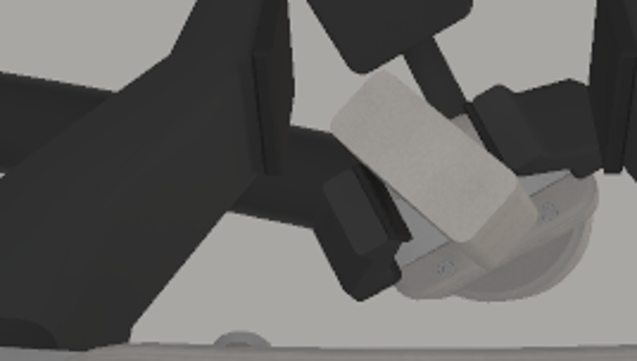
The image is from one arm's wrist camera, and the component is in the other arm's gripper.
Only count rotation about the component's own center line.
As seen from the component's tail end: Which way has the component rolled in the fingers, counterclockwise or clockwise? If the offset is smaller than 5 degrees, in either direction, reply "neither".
clockwise

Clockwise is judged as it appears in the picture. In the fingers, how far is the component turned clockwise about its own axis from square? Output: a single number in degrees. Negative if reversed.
-20.8

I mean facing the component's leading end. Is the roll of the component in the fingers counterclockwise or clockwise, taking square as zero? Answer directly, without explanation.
counterclockwise

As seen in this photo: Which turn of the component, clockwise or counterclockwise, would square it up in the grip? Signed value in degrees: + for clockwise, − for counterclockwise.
20.8
